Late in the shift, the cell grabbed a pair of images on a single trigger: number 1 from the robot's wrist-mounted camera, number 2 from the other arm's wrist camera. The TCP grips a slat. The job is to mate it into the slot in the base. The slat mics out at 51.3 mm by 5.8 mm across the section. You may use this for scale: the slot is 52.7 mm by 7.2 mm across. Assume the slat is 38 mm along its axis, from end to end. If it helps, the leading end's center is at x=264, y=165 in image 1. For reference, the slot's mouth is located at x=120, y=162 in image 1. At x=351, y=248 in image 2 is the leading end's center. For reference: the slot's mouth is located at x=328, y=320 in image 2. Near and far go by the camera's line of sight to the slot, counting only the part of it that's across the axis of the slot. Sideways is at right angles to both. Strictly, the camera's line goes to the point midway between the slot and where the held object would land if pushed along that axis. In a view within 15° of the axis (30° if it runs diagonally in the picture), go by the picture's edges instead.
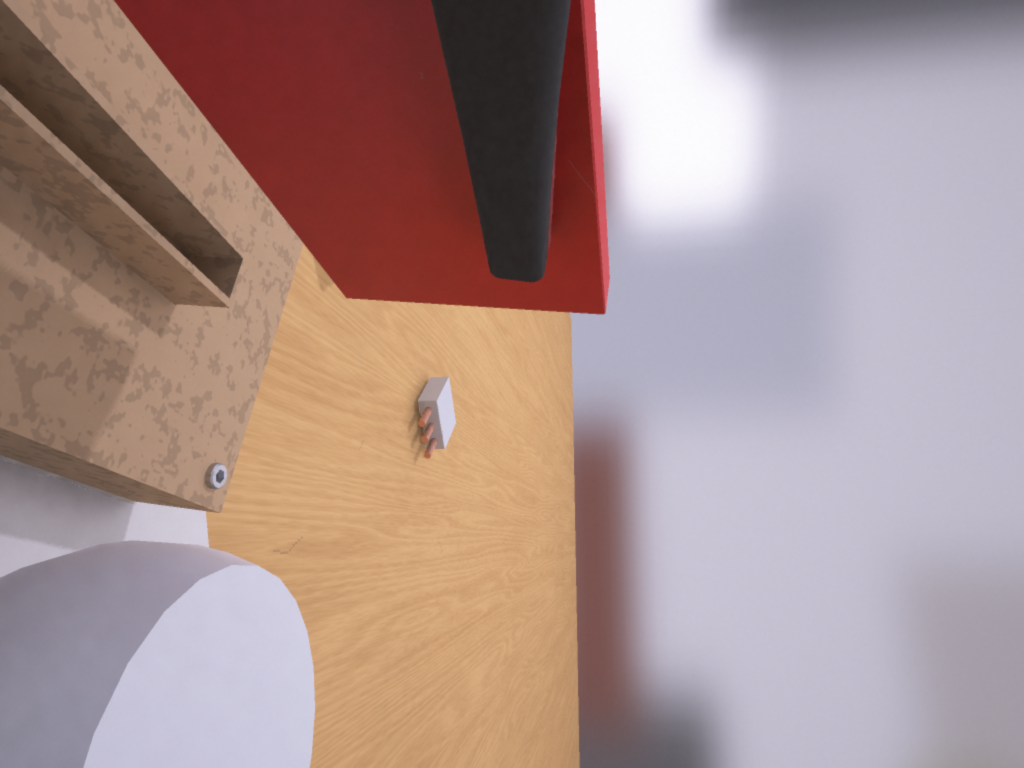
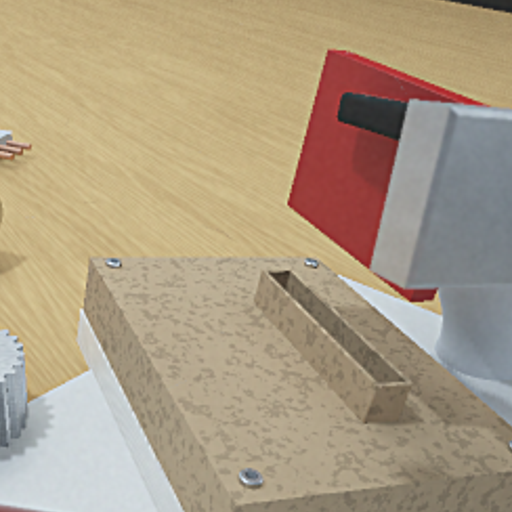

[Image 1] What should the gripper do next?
It's lined up and straight, so push it straight in.
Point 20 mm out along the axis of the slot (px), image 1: x=272, y=165
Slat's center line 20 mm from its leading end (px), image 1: x=432, y=169
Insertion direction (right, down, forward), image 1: [-0.98, -0.09, 0.20]
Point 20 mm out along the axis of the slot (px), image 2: x=352, y=244
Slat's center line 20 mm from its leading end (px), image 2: x=378, y=163
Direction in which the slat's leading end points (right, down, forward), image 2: [-0.15, 0.86, 0.49]
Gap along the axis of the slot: 19.0 mm
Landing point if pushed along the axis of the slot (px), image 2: x=328, y=320
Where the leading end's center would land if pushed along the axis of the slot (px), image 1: x=121, y=162

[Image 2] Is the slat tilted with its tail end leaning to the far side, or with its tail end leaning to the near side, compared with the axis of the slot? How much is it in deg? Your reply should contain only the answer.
0.0 deg
